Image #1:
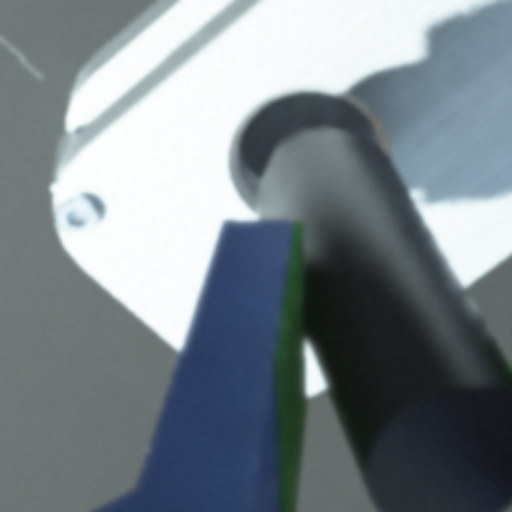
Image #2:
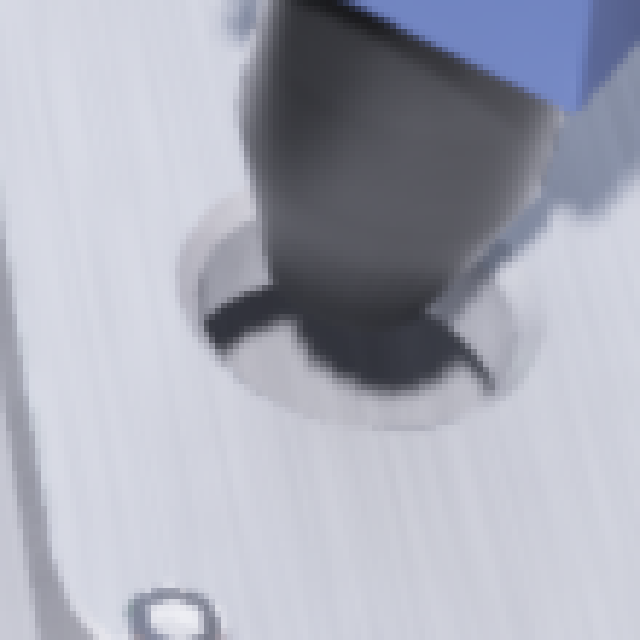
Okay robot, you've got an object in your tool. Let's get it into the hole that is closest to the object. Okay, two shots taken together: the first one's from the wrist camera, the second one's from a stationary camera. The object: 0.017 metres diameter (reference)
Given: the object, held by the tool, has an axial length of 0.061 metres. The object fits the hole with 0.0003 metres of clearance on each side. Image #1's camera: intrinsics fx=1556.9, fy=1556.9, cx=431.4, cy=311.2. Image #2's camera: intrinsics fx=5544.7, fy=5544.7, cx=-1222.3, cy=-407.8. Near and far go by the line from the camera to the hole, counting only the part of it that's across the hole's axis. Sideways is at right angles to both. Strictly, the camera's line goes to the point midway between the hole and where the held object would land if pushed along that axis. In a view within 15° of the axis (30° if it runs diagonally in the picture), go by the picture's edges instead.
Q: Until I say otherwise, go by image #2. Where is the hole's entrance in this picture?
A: (358, 297)
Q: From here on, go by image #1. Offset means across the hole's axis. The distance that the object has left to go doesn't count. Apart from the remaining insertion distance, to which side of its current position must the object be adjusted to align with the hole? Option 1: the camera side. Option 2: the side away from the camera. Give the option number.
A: 2
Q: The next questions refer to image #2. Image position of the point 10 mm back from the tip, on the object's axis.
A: (388, 138)
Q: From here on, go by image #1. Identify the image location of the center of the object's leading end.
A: (309, 158)
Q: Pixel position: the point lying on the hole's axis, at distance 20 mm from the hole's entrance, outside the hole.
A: (319, 244)
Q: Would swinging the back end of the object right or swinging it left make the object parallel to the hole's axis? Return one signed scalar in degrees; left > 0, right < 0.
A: 9
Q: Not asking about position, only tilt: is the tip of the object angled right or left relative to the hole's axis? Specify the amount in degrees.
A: 9 deg left
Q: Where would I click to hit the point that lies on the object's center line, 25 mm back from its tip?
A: (359, 261)
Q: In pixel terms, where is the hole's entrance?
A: (309, 160)
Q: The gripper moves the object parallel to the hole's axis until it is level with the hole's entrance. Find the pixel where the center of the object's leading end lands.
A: (308, 154)
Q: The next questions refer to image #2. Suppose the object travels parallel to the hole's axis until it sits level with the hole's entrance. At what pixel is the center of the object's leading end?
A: (344, 291)
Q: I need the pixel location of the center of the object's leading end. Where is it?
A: (346, 279)
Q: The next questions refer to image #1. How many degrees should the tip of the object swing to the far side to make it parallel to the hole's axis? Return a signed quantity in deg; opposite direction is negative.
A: 1
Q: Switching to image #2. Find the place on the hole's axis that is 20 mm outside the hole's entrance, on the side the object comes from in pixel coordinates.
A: (411, 37)
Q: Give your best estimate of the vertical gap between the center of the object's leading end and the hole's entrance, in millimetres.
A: 0.9
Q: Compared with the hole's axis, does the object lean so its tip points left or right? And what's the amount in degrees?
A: 4 deg left
